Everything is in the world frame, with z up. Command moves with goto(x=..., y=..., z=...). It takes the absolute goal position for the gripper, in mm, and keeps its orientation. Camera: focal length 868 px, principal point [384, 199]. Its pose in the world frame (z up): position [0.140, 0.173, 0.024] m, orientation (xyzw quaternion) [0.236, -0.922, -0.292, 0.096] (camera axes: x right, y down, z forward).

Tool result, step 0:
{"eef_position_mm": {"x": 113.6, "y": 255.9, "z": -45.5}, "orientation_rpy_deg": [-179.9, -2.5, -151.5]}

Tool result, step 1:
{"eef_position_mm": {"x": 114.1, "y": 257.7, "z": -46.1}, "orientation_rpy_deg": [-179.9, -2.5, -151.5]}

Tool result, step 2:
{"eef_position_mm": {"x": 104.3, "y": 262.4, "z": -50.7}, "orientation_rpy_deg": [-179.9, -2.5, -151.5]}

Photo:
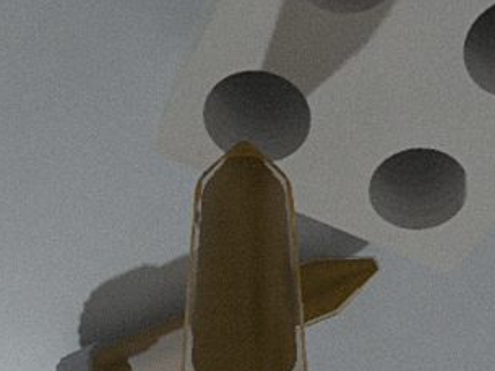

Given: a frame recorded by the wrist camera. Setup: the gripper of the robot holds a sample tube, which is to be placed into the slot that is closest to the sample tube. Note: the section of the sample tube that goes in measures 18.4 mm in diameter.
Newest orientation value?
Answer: [-179.9, -2.5, -151.5]
